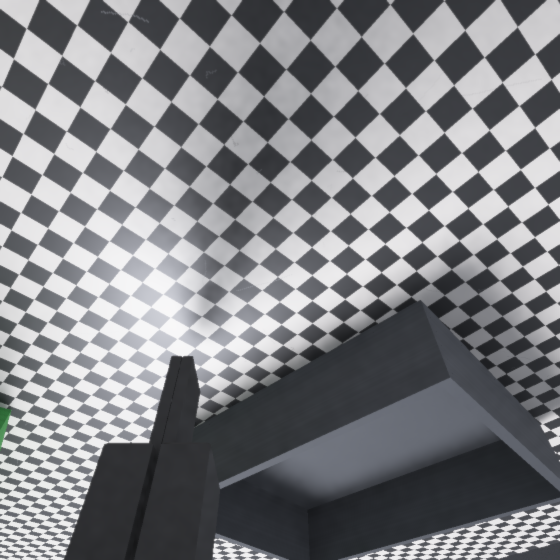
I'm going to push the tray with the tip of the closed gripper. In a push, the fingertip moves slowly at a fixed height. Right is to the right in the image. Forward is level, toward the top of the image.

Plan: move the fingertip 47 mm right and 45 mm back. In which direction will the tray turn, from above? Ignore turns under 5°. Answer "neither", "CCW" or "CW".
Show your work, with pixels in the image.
The push goes from [186, 373] to [309, 438].
In the image, it goes mostly right.
The center of mass is at [350, 454]. Projected to the push's height, it's at [351, 464].
The push's line passes through the center of mass.
Pushing right, through the center of mass, slides it with almost no turn.
Answer: neither

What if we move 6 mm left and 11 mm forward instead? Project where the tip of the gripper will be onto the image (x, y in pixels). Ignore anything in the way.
[164, 353]
